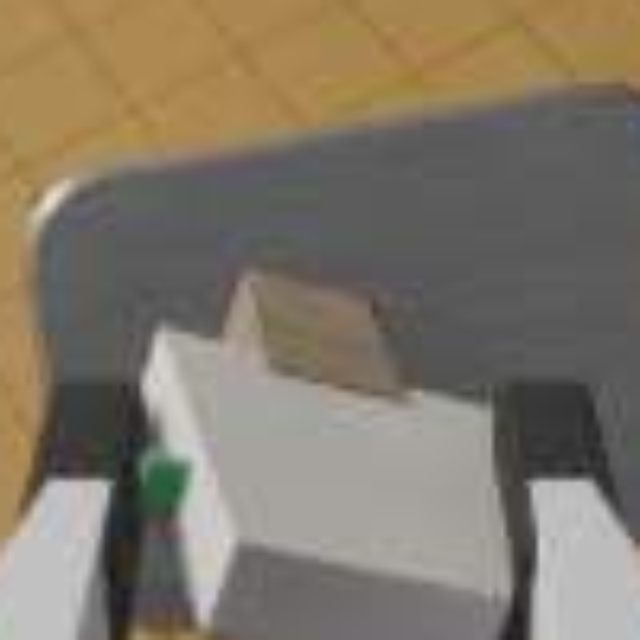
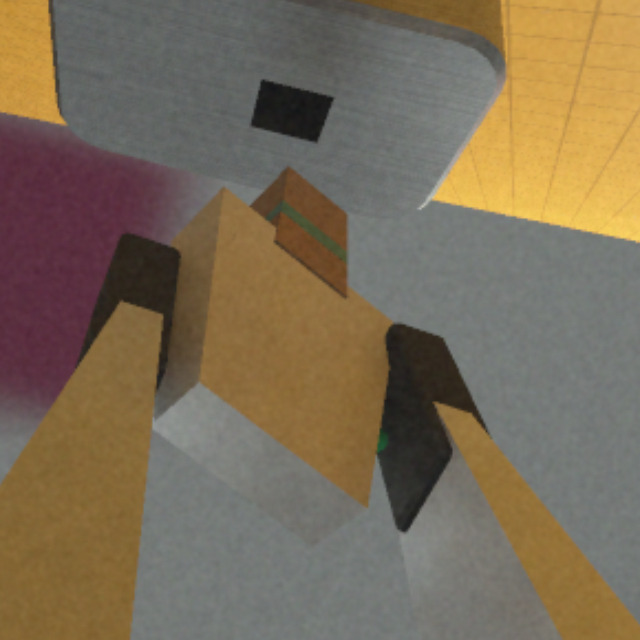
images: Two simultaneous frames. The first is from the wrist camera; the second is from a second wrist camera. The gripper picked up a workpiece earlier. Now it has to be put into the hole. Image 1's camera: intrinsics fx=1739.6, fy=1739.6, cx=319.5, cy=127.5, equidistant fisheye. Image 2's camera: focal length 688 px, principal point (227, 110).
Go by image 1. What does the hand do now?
Tilt the workpiece's rear end 6° left and 25° toward the top of the picture, pivoting on its tip. Roll it 26° counterclockwise, as seen from its rear end. Move the workpiece 4 mm right and 4 mm toward the bottom of the picture. Then push it straight in.

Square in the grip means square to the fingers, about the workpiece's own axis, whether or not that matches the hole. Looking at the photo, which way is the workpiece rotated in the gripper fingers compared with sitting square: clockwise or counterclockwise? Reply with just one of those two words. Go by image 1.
clockwise

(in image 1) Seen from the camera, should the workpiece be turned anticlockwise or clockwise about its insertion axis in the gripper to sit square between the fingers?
Anticlockwise
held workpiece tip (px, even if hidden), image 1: (284, 331)
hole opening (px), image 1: (328, 371)
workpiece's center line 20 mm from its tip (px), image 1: (309, 427)
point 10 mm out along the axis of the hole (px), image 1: (331, 371)
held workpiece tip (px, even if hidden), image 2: (293, 206)
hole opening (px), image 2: (290, 112)
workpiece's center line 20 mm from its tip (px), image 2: (283, 281)
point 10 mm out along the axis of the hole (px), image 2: (281, 158)
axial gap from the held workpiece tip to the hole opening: 15 mm
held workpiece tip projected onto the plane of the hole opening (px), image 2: (306, 134)
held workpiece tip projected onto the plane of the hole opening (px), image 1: (284, 334)

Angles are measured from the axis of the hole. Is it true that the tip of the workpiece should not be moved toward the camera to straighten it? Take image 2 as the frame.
No

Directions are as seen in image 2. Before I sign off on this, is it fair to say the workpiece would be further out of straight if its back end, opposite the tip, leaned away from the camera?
No
